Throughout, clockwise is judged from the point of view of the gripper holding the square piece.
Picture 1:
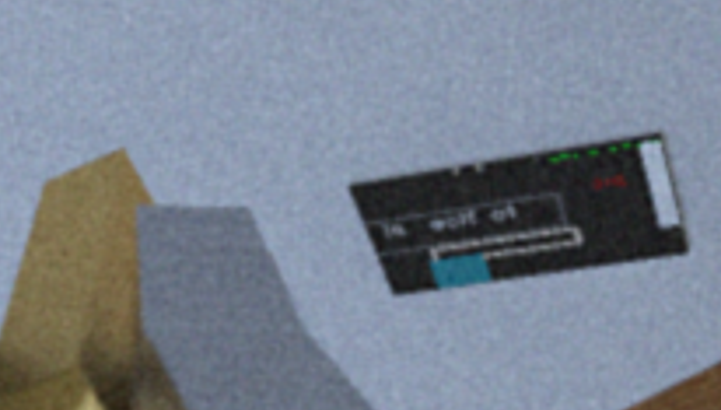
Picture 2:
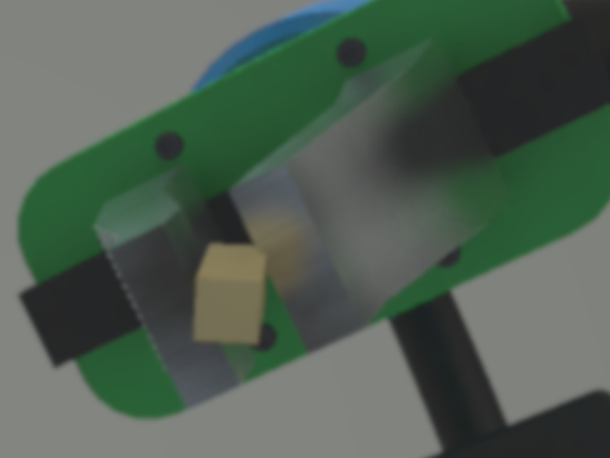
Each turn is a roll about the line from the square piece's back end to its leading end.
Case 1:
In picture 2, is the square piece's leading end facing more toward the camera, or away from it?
toward

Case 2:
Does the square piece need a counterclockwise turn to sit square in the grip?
no

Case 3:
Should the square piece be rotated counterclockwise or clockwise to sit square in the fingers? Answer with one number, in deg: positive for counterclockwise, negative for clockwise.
-29
